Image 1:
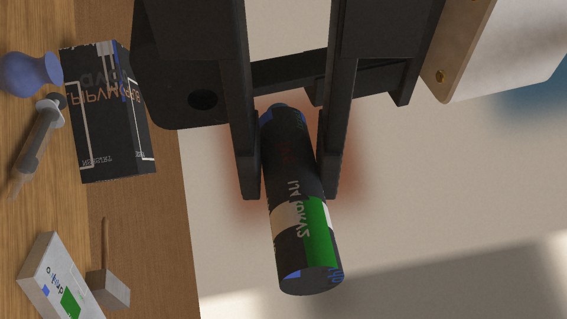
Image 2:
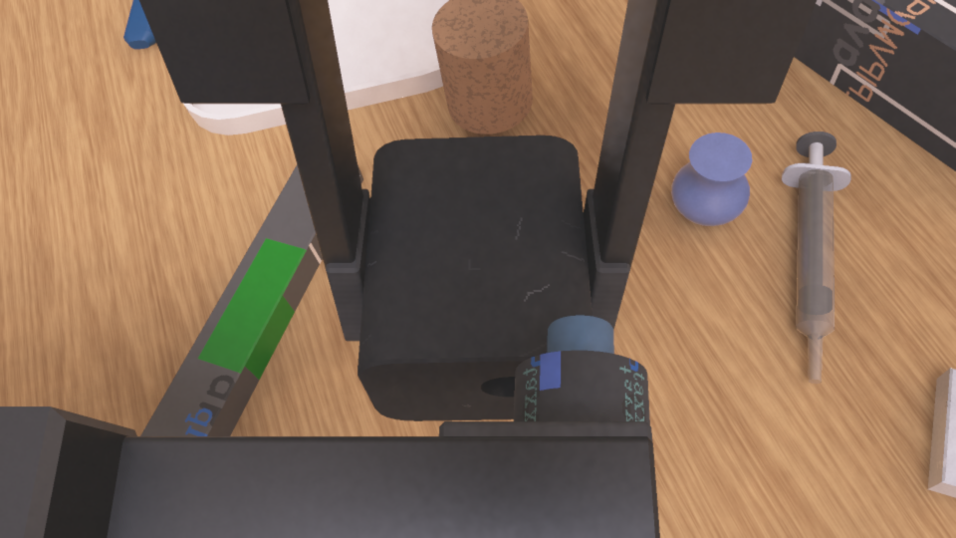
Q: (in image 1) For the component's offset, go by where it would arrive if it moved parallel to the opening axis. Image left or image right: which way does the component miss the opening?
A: Image right
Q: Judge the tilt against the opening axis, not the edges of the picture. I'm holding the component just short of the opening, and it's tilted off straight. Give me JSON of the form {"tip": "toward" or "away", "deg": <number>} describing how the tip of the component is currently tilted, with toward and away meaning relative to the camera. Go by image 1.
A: {"tip": "away", "deg": 4}
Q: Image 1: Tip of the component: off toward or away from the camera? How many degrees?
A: Away, 4°
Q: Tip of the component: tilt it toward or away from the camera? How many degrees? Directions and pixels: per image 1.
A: Toward, 4°
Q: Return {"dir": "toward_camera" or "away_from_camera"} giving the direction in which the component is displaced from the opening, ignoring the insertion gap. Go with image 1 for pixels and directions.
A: {"dir": "away_from_camera"}
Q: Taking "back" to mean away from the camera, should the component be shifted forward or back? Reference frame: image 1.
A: forward
